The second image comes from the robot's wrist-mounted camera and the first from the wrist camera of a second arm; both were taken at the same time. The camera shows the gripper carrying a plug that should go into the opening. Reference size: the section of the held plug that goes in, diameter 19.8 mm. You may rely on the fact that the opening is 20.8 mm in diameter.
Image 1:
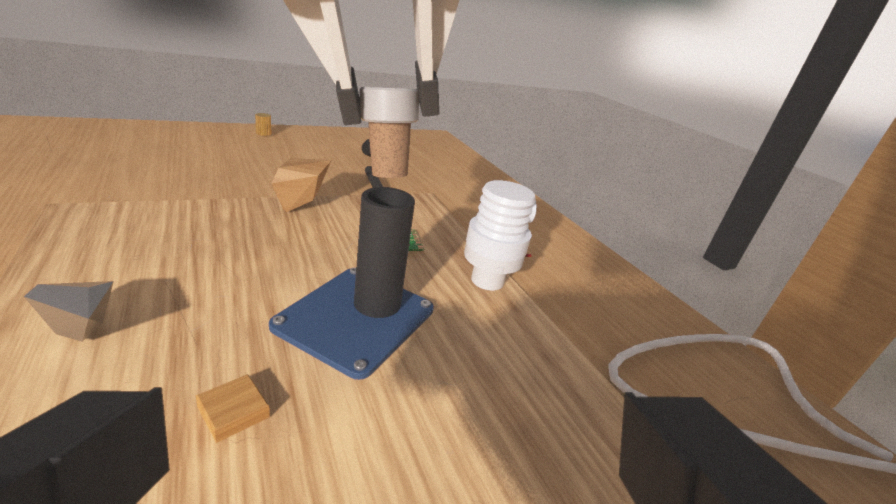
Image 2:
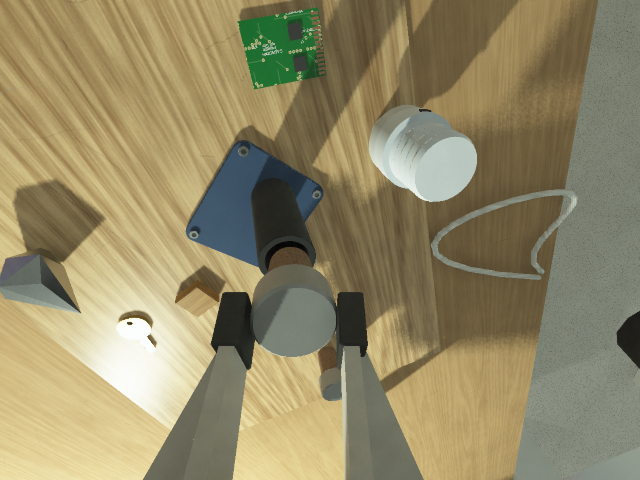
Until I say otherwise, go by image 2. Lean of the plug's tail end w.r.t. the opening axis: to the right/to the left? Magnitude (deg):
4° left
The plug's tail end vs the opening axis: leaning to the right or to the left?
Left
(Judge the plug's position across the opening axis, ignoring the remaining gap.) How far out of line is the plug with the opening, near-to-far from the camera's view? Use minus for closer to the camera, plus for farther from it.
-4 mm
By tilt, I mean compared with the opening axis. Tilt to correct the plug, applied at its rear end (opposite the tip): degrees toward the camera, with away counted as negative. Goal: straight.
-12°
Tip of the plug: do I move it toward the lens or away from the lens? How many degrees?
Toward the lens, 12°
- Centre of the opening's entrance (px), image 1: [388, 197]
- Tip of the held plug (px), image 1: [390, 174]
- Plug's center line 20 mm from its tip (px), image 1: [389, 133]
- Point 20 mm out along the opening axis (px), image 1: [392, 158]
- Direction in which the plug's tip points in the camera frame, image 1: [-0.04, 0.94, 0.34]
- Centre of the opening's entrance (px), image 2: [287, 260]
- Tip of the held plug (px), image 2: [290, 265]
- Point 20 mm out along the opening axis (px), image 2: [294, 288]
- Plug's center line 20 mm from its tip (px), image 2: [292, 290]
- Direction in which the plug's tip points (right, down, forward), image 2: [-0.13, -0.38, 0.92]
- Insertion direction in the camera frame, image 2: [-0.23, -0.54, 0.81]
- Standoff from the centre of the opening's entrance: 1.0 cm
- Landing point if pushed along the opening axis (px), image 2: [286, 252]
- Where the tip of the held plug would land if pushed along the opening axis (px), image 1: [388, 193]
